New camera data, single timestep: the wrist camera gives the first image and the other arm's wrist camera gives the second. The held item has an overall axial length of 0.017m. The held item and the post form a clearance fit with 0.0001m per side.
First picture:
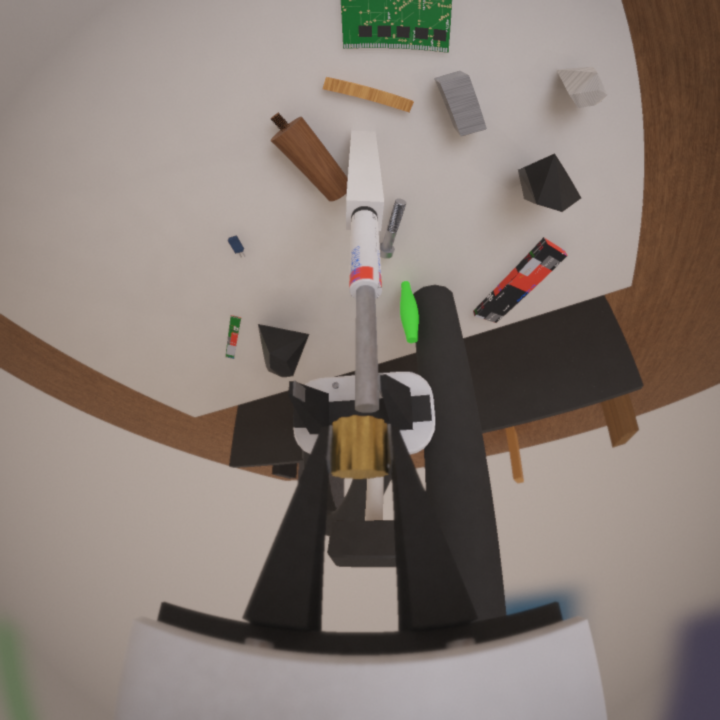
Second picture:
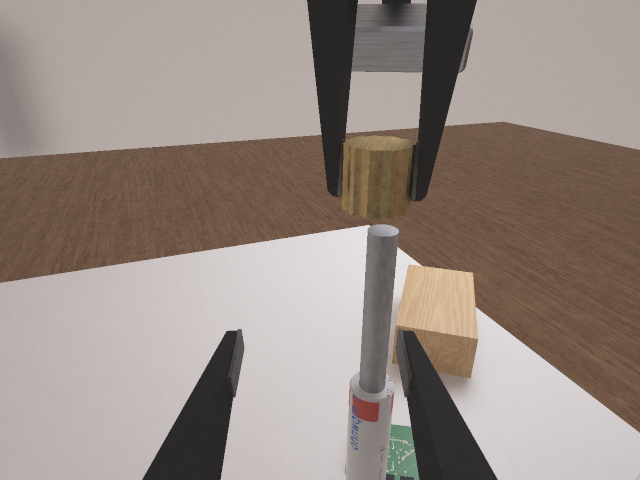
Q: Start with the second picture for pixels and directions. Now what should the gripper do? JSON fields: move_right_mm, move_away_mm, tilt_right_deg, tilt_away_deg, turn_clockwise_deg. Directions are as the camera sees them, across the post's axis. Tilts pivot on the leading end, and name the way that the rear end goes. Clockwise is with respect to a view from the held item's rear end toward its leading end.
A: {"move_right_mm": 2.6, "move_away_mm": -0.8, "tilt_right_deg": 0, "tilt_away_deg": 0, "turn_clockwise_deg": 0}

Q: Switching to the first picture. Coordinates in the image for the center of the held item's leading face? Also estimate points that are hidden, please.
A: [359, 425]

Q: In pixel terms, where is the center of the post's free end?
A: [367, 408]

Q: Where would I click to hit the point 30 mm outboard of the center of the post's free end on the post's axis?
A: [367, 494]

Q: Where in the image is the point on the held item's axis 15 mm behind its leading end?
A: [359, 468]

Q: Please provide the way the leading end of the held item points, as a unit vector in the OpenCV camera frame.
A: [0.00, -0.86, 0.51]

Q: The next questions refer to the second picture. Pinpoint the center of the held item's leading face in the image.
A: [375, 206]

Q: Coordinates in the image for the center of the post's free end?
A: [383, 230]

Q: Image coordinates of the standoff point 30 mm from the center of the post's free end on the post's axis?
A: [391, 117]

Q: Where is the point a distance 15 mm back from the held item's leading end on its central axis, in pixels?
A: [378, 151]

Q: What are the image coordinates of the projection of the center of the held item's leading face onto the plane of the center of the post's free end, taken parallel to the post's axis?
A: [373, 228]

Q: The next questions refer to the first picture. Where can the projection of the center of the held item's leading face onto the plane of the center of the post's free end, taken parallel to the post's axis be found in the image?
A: [359, 407]

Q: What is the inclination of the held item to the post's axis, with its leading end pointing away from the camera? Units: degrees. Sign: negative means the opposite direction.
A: 0
